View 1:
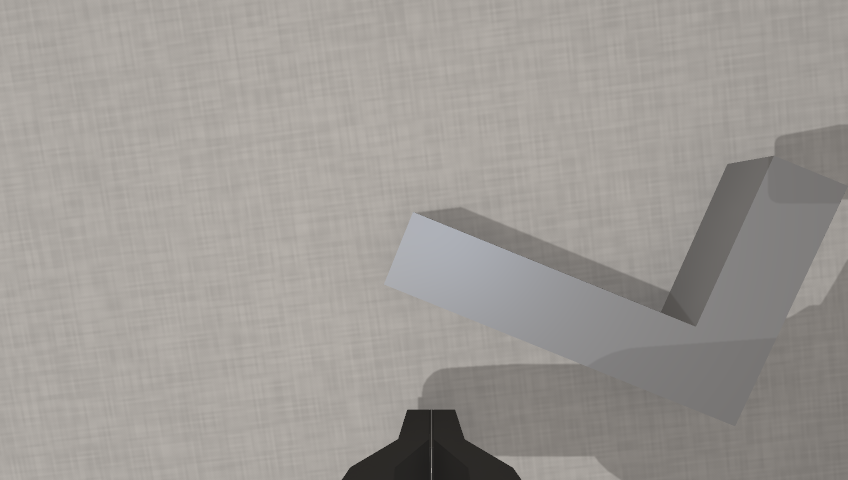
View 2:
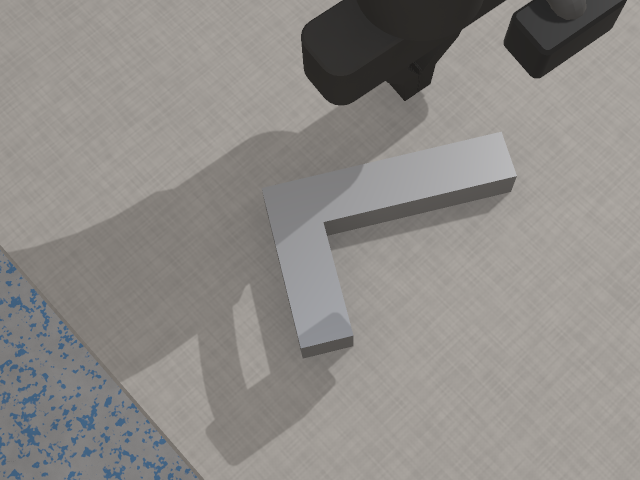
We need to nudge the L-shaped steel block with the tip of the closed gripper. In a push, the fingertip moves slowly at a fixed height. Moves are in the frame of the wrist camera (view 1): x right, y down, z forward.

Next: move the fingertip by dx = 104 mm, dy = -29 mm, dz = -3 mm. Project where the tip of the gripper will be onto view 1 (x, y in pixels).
(689, 362)

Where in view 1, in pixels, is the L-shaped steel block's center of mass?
(623, 294)

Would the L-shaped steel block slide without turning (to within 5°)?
No.
